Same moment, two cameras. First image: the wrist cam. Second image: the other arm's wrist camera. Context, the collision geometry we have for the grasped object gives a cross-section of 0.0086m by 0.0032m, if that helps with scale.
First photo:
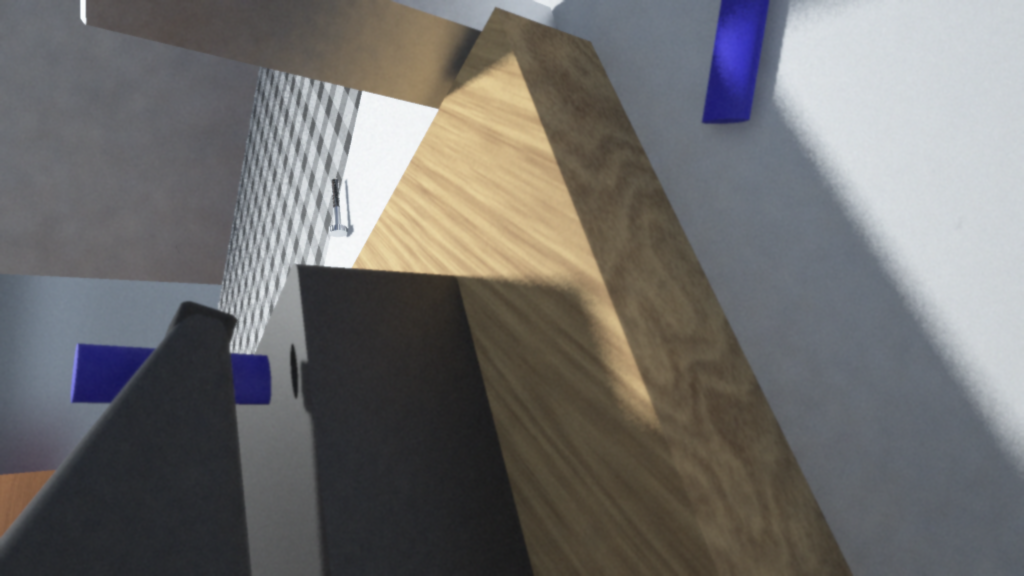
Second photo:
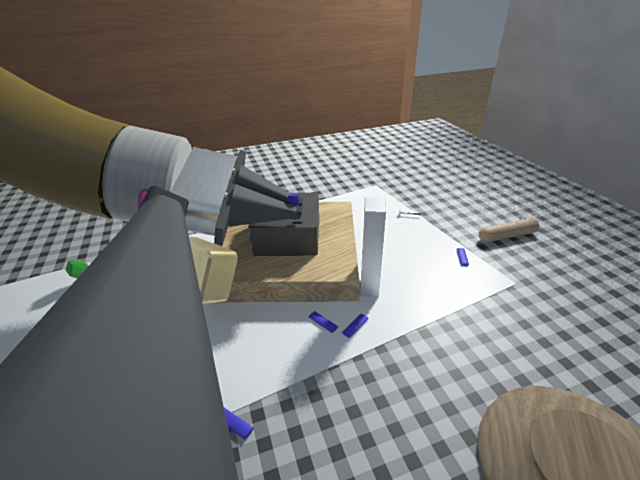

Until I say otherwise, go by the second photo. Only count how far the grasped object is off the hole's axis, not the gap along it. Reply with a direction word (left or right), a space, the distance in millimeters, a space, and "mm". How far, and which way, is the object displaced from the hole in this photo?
left 1.4 mm

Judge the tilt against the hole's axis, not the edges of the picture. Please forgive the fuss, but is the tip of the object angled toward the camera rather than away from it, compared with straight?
No

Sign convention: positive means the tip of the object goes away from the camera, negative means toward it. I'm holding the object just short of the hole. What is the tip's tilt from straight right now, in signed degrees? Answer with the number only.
8

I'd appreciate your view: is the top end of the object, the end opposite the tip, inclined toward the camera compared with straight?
Yes
